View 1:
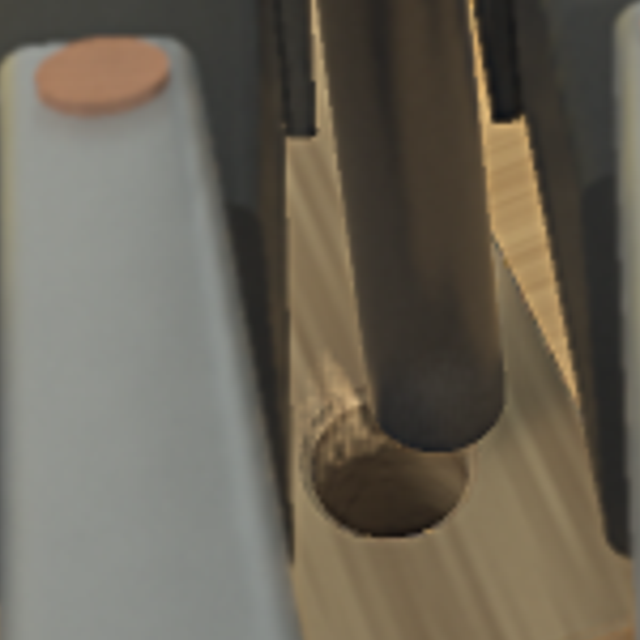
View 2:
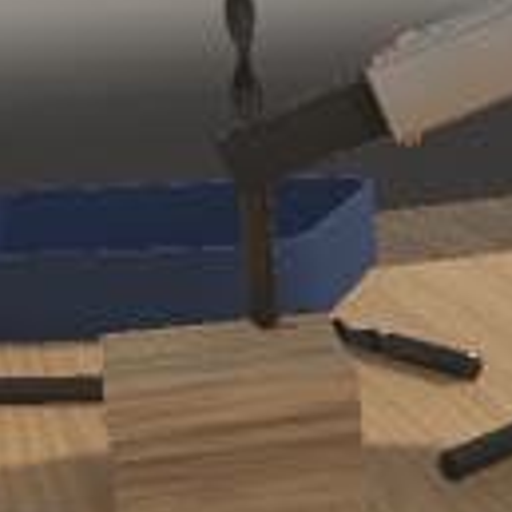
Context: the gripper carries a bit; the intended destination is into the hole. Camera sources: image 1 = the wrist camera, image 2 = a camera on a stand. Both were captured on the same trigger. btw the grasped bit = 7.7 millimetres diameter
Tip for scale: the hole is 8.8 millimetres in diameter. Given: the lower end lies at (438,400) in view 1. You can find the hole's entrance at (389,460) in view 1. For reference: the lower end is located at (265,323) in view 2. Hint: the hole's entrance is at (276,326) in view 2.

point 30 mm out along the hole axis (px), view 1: (355,77)
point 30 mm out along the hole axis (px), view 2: (266,207)
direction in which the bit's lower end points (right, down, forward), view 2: [0.07, 0.96, 0.26]
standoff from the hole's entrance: 0 mm
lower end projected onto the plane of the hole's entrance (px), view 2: (265,324)
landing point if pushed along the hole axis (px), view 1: (438,403)
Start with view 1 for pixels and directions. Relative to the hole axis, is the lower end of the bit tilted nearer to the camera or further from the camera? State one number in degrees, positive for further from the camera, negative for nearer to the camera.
0.6
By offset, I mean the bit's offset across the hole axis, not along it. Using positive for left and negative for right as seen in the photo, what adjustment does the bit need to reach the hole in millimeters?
+3 mm
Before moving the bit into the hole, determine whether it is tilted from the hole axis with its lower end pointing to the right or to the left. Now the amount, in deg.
1.5° right
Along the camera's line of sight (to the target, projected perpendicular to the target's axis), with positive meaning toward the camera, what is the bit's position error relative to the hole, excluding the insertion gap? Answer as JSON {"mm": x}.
{"mm": -3}
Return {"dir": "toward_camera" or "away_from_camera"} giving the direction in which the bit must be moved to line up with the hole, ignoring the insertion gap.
{"dir": "toward_camera"}
